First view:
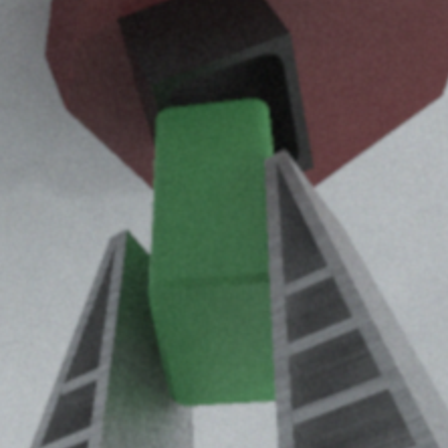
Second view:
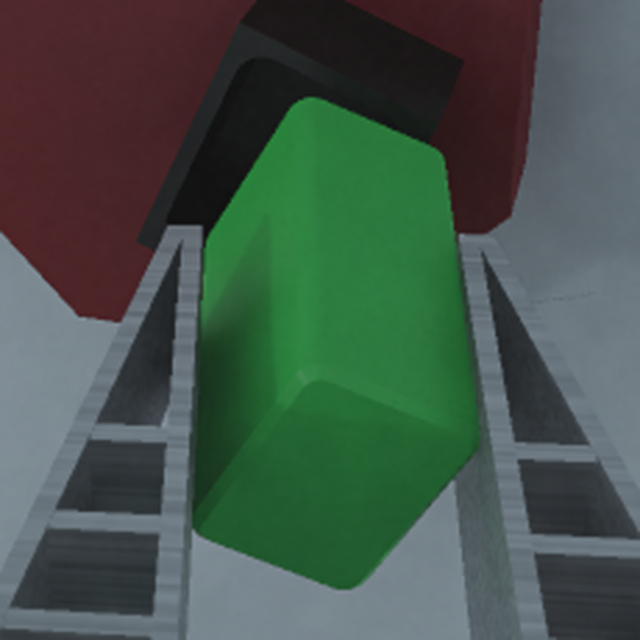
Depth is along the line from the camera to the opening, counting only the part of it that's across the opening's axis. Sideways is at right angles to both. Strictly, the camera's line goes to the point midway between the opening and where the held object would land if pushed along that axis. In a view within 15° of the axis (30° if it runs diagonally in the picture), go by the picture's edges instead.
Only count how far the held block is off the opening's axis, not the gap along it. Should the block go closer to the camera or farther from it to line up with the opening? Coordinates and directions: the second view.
Farther

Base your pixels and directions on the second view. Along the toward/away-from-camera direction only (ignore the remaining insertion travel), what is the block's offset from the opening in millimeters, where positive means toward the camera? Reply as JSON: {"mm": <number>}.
{"mm": 2}

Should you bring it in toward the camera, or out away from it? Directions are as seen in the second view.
Out away from it

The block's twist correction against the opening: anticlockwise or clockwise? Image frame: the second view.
The twist correction is anticlockwise.

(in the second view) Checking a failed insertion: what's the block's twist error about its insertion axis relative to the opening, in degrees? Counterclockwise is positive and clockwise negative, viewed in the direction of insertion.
-4.5°

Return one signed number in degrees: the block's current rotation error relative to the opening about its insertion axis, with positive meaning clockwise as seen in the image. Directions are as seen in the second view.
4.5

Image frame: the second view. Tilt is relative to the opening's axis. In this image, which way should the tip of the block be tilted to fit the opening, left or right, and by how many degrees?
Right, 17.2 degrees

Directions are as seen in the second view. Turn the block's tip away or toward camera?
away

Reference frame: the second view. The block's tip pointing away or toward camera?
toward

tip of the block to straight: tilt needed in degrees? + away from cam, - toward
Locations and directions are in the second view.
+6.6°

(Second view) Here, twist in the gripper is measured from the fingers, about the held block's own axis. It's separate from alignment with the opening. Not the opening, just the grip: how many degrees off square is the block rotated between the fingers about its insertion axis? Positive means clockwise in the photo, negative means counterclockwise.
25.7°

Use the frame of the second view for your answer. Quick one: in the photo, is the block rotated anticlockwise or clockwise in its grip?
It's rotated clockwise in its grip.

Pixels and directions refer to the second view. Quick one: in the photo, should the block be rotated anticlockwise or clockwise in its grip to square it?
It should be rotated anticlockwise in its grip.

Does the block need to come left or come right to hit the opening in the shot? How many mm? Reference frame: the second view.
Left, 5 mm

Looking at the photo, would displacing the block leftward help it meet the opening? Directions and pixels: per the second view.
Yes

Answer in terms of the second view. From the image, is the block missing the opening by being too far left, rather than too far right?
No
